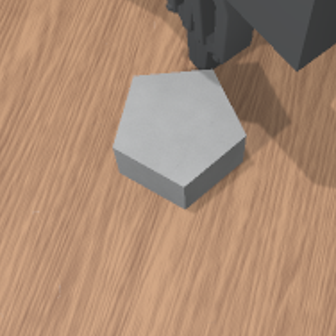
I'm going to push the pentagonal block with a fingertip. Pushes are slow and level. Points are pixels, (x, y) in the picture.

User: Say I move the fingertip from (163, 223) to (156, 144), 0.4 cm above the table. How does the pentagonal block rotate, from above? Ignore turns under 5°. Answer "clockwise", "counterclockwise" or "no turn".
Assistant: clockwise
